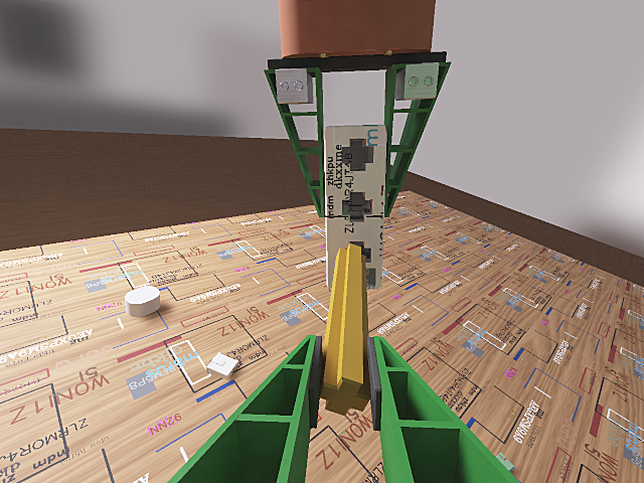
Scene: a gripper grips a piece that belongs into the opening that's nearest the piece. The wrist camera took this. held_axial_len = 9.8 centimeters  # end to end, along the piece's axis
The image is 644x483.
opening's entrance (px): [356, 255]
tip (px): [350, 255]
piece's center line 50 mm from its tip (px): [348, 306]
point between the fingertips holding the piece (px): [344, 353]
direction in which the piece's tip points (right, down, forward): [0.11, -0.42, 0.90]
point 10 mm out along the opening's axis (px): [357, 260]
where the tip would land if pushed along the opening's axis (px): [350, 250]
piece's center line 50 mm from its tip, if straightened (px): [353, 291]
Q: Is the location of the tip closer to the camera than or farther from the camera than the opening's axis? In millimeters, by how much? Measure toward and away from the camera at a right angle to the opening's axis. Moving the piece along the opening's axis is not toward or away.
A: closer, 3 mm
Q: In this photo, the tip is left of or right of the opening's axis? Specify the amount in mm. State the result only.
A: left, 4 mm
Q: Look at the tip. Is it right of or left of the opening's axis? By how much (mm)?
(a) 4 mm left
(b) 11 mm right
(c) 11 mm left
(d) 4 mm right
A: a
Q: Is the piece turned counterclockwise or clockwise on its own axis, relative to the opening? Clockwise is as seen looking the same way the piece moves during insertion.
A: clockwise
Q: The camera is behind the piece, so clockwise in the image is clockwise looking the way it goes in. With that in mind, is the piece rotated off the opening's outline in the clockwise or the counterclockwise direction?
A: It's rotated off in the clockwise direction.
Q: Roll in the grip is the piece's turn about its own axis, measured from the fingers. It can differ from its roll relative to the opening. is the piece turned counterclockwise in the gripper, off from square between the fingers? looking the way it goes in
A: no
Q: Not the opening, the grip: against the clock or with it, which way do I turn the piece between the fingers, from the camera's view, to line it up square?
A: against
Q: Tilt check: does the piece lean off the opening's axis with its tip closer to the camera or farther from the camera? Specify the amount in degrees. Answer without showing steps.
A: closer, 9°
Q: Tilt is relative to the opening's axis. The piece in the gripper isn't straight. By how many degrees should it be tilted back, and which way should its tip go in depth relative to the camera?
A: 9°, tip away from the camera
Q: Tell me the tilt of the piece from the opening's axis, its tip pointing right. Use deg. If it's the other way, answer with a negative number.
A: 3
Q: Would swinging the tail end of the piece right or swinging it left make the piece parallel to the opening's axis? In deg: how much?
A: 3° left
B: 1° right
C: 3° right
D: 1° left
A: C
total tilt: 9°
